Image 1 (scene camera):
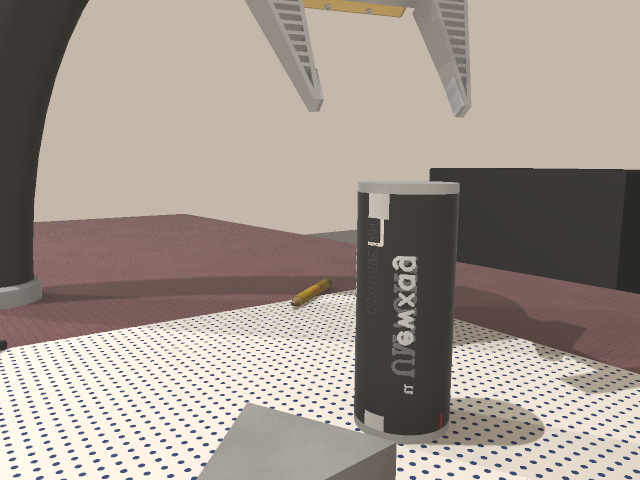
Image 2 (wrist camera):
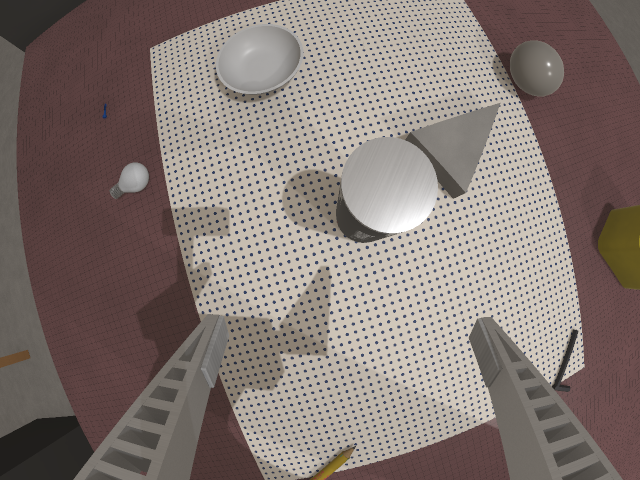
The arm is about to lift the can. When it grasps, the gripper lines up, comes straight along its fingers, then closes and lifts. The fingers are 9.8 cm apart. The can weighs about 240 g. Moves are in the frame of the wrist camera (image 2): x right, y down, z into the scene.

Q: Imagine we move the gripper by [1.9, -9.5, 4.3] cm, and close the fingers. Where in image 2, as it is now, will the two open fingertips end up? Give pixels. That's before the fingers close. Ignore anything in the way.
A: [286, 125] and [463, 133]

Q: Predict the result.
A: The fingers miss it, and close on air.

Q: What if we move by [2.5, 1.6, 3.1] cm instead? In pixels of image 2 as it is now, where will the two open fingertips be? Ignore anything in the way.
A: [295, 341] and [484, 337]

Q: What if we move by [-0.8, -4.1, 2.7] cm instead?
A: [225, 223] and [434, 227]
